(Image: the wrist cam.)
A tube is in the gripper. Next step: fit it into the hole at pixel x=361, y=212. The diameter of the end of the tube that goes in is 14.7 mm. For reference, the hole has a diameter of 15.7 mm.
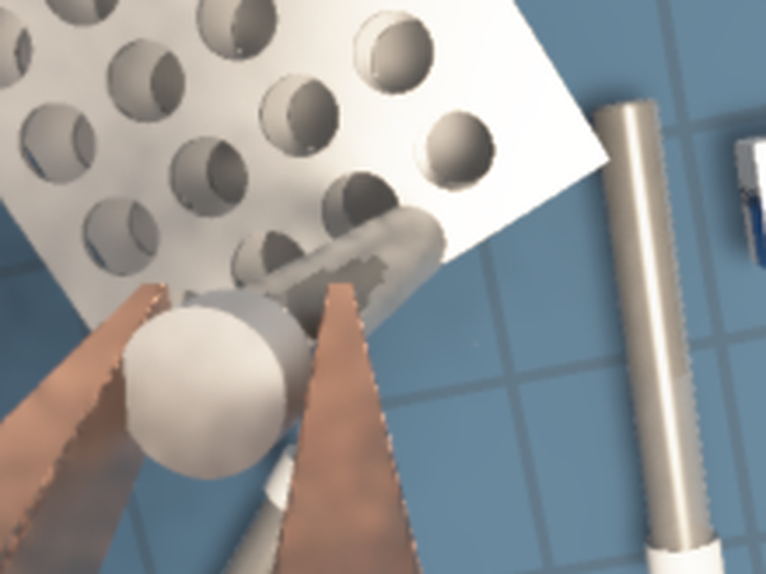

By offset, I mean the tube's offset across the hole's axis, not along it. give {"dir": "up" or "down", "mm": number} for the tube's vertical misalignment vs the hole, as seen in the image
{"dir": "down", "mm": 5.8}

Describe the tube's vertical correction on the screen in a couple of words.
Move it up

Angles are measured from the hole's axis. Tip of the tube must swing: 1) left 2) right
1

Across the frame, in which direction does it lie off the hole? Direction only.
right
